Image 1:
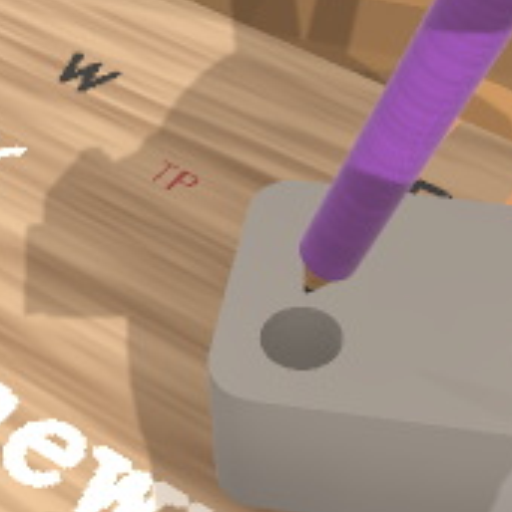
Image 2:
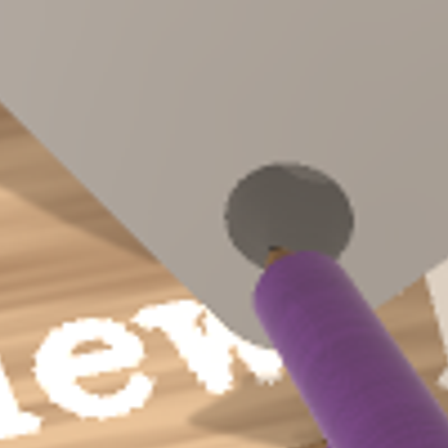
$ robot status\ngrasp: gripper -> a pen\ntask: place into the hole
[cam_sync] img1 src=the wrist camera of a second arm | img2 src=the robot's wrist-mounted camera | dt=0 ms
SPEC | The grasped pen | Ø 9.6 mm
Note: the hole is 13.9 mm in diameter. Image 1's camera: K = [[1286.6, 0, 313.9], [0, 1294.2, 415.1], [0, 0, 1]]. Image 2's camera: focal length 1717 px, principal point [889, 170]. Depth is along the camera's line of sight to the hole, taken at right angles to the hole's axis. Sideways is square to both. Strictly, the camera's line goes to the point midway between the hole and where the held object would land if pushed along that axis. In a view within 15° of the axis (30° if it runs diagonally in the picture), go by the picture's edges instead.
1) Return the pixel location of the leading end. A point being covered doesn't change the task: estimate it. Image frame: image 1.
[306, 290]

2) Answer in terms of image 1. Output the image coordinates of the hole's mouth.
[301, 337]

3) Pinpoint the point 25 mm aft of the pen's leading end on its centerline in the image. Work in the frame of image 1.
[356, 209]

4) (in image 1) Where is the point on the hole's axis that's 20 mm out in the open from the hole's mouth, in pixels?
[303, 250]

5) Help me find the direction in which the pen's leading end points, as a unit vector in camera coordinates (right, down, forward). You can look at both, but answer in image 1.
[-0.29, 0.37, 0.88]

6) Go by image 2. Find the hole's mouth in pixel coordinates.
[289, 219]

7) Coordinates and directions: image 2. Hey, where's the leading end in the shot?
[273, 250]

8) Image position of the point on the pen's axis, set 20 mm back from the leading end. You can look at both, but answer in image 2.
[321, 325]

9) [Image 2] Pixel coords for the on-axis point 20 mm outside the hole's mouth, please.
[260, 298]

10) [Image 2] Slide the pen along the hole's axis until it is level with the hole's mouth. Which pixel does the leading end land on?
[288, 211]

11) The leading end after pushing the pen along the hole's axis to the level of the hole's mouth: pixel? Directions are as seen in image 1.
[305, 334]

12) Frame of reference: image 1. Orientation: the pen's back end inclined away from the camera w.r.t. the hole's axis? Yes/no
No

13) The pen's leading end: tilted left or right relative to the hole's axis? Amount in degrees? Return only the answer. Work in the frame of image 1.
16° left

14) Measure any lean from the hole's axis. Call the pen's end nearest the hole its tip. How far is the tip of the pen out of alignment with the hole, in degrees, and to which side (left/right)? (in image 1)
16 degrees, left

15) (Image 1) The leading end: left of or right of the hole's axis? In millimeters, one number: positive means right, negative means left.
0.7
